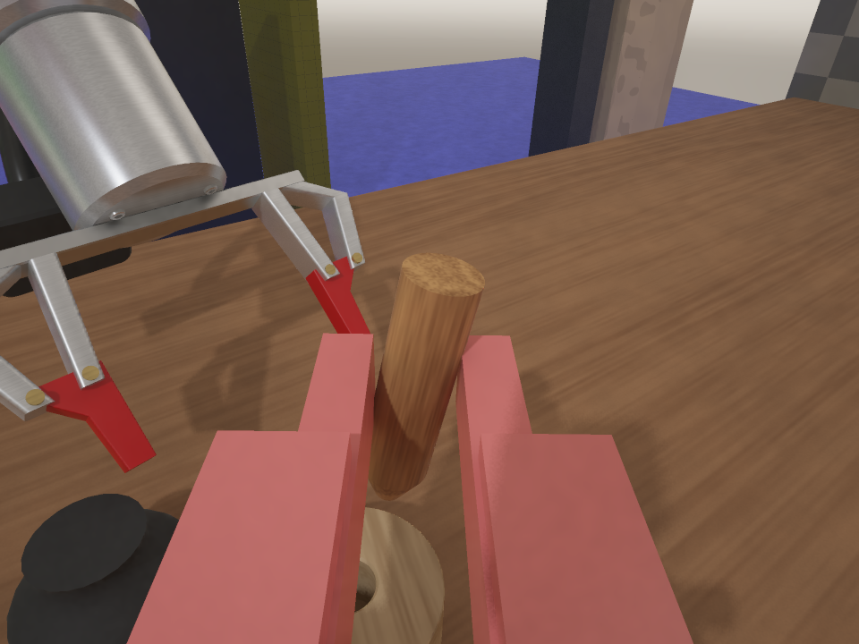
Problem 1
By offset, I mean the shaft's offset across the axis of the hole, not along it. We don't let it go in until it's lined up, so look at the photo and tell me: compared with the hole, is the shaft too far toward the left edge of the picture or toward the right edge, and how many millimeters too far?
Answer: Toward the right edge, 12.5 mm
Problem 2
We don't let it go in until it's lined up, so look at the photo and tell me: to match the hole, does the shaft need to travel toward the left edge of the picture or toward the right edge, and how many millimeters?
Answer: Toward the left edge, 12.5 mm
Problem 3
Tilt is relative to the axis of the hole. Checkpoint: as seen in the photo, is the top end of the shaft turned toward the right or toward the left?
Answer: right
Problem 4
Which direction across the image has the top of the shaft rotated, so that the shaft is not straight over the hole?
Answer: Right
